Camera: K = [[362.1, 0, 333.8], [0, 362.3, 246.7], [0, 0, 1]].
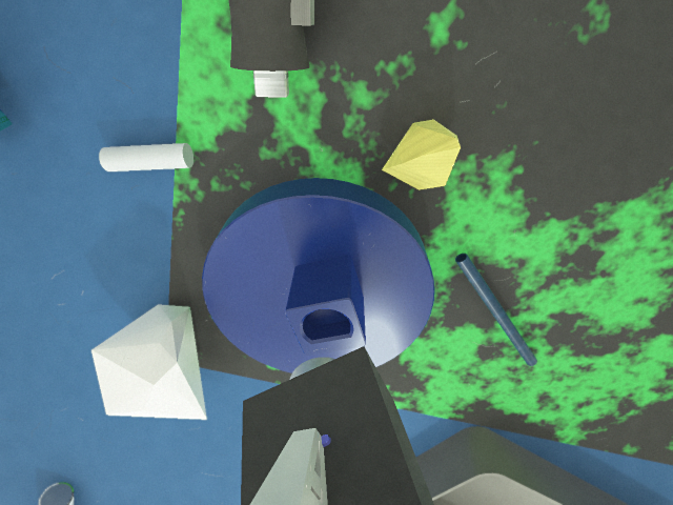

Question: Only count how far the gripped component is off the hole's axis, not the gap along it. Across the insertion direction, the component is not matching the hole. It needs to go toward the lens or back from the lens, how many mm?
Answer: Back from the lens, 4.7 mm.
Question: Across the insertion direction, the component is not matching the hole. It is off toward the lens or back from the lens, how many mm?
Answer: Toward the lens, 4.7 mm.
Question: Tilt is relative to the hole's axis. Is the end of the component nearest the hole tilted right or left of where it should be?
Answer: left
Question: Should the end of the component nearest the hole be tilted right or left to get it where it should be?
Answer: right
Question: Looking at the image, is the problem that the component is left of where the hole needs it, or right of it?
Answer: It's left of it.
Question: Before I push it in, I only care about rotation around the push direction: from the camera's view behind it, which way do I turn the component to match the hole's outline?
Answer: Clockwise
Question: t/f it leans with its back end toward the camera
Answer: true
